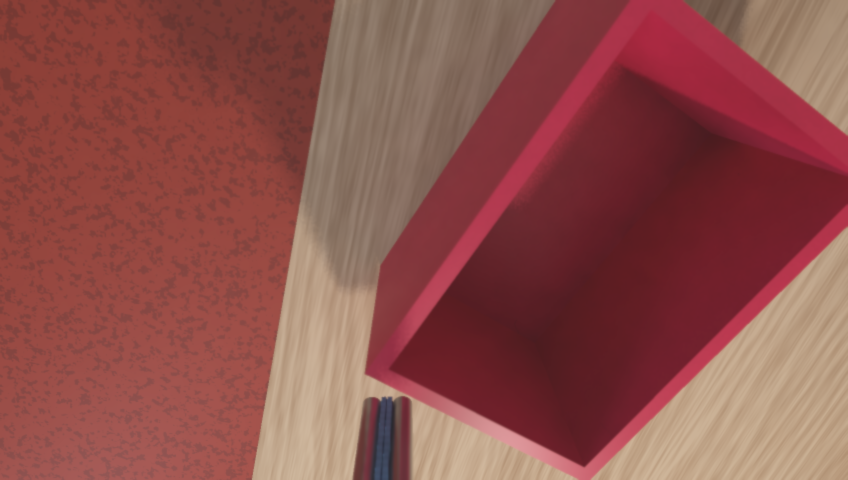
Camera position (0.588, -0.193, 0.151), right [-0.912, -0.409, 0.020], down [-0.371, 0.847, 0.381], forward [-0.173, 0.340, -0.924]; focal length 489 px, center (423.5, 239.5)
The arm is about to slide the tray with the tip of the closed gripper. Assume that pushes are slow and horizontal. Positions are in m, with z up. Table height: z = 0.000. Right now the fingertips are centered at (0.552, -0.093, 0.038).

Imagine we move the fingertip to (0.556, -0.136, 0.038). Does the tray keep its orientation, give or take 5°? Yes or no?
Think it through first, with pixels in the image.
The push goes from (388, 424) to (437, 305).
In the image, it goes mostly up.
The center of mass is at (565, 226). Projected to the push's height, it's at (581, 245).
The push's line passes left of the center of mass.
Pushing up, left of the center of mass, turns it clockwise.
Answer: No

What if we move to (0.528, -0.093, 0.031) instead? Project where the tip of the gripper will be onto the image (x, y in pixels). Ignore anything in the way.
(461, 430)

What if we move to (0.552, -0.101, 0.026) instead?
(399, 377)
